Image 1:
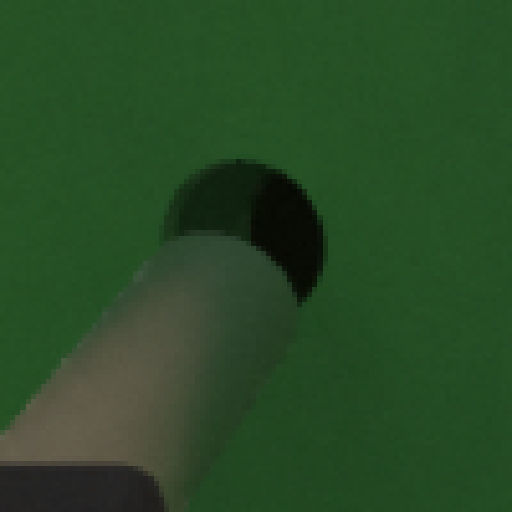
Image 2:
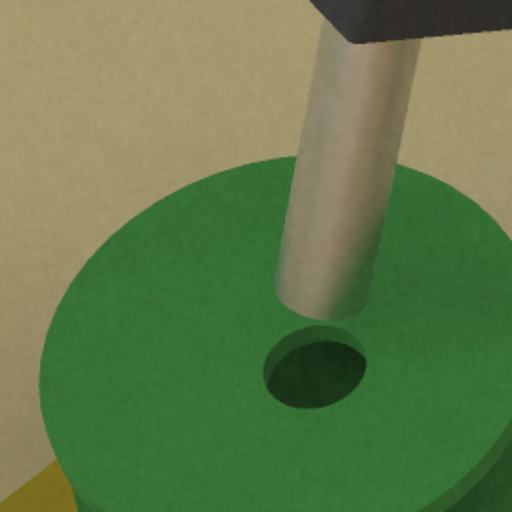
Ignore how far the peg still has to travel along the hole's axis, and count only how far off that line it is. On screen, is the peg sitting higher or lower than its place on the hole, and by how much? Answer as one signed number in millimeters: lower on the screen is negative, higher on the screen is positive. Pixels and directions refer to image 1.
-3.9 mm
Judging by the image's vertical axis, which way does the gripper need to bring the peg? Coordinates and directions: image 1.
Up
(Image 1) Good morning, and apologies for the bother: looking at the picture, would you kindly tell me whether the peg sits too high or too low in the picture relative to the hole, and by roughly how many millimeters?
Too low, by 3.9 mm
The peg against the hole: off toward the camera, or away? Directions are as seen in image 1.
toward the camera
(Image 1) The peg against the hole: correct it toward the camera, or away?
away
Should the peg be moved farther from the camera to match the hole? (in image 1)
Yes
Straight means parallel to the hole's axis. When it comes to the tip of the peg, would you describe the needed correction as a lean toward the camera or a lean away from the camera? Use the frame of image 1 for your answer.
Away
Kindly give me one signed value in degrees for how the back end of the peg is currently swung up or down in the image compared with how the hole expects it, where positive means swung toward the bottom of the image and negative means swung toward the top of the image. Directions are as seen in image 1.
+22°
